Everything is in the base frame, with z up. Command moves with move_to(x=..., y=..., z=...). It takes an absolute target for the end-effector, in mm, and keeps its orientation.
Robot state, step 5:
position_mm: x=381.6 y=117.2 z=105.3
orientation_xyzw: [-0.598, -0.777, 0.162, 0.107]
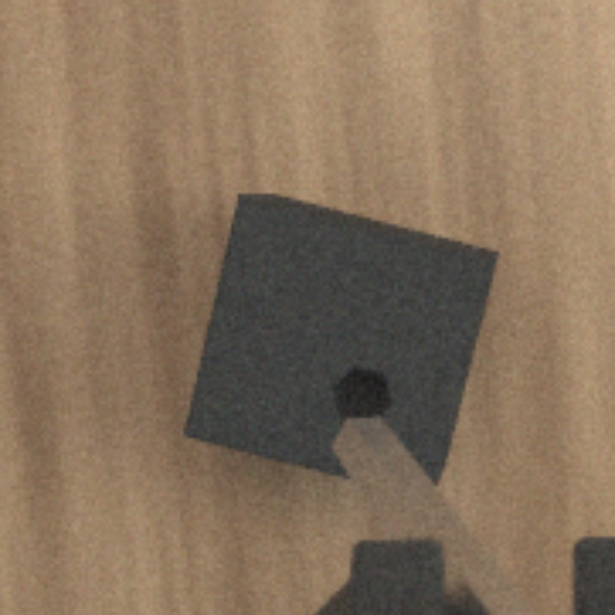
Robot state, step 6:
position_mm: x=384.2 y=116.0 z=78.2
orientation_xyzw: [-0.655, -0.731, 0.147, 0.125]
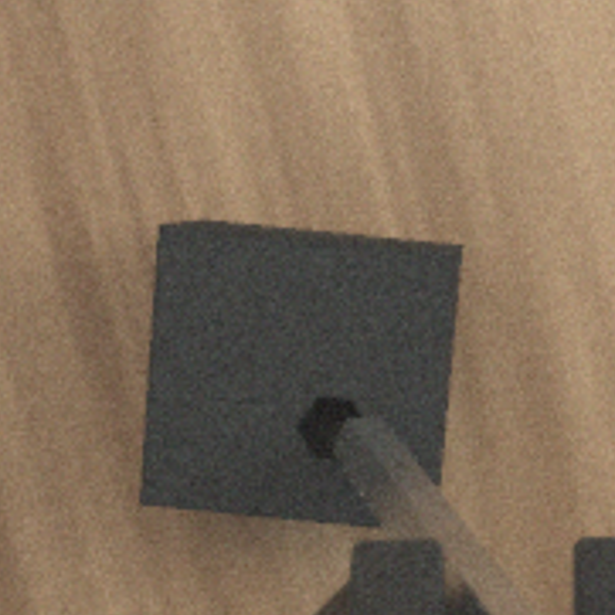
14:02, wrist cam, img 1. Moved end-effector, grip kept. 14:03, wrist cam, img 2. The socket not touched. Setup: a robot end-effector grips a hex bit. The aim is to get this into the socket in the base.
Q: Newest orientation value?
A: [-0.655, -0.731, 0.147, 0.125]
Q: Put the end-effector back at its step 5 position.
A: move_to(x=381.6, y=117.2, z=105.3)
